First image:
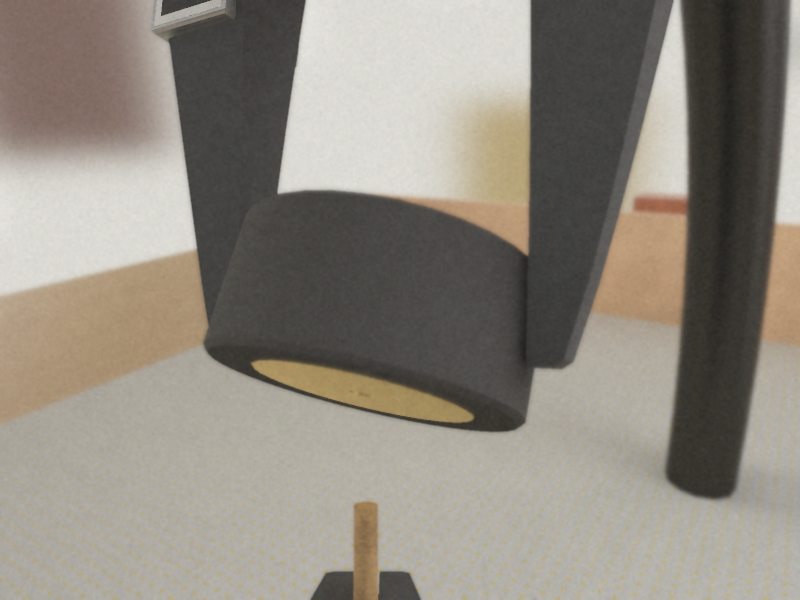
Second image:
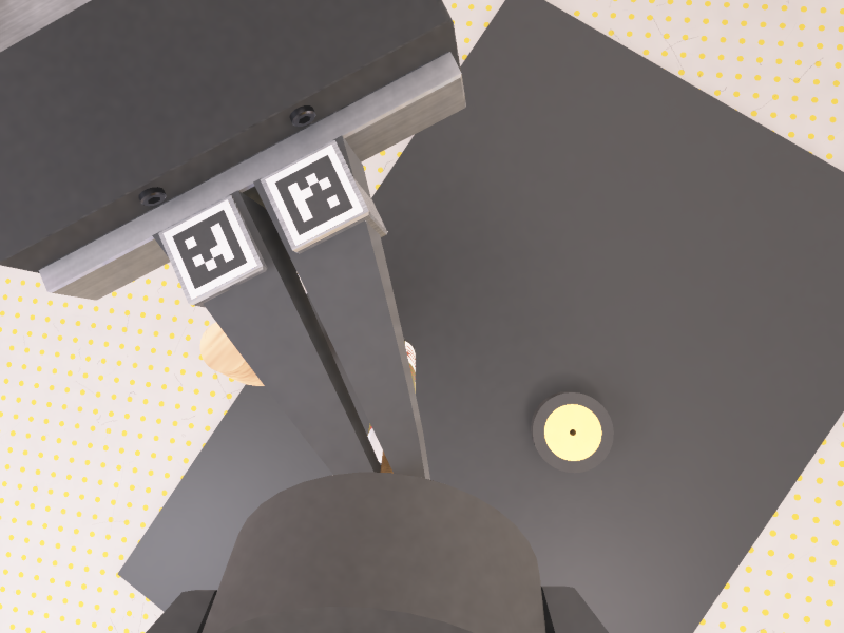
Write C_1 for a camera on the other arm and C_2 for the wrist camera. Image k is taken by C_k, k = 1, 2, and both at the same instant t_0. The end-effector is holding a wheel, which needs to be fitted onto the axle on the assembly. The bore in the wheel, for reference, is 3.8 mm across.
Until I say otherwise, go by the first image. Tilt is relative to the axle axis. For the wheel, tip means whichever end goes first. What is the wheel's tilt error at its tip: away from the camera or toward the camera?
The tip is off by 16° toward the camera.
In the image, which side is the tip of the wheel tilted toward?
Left
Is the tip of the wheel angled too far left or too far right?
Too far left
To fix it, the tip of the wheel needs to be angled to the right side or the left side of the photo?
It needs to be angled to the right side.
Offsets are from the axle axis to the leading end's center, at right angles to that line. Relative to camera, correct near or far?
Near
